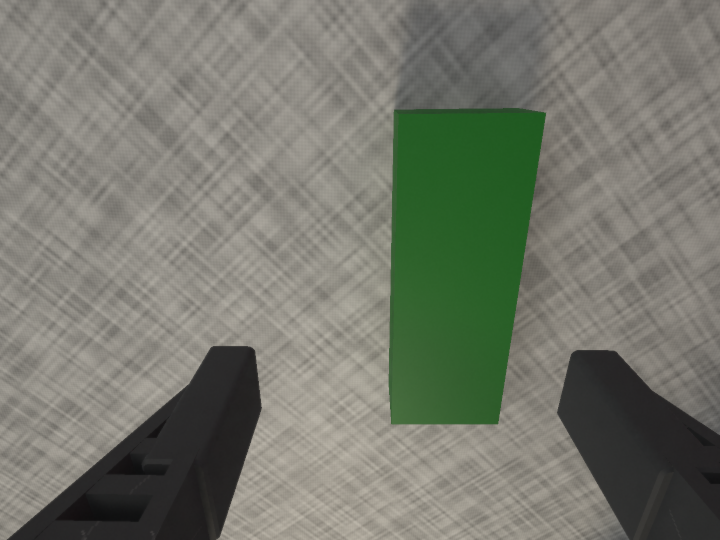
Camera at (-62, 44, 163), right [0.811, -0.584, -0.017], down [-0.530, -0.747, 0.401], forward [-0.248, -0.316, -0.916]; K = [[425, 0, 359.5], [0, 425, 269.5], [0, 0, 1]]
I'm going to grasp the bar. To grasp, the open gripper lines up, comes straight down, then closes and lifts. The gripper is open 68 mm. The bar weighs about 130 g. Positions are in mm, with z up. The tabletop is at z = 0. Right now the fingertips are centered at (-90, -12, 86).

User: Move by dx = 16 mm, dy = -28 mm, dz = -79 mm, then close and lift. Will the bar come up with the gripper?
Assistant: Yes

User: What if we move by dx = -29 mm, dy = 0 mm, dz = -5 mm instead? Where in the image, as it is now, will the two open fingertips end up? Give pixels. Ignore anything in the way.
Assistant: (179, 418) and (447, 422)

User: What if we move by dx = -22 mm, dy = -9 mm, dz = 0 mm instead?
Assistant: (217, 445) and (496, 449)

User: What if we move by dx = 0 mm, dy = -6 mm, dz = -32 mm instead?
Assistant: (298, 324) and (526, 326)

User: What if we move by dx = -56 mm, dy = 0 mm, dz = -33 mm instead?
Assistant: (155, 394) and (361, 396)

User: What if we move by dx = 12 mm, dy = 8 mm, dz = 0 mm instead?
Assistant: (279, 329) and (601, 332)

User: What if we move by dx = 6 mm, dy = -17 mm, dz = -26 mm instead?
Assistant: (332, 350) and (567, 353)

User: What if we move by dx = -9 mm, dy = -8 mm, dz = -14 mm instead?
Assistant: (265, 382) and (522, 385)

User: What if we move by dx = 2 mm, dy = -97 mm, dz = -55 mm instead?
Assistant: (447, 448) and (612, 450)
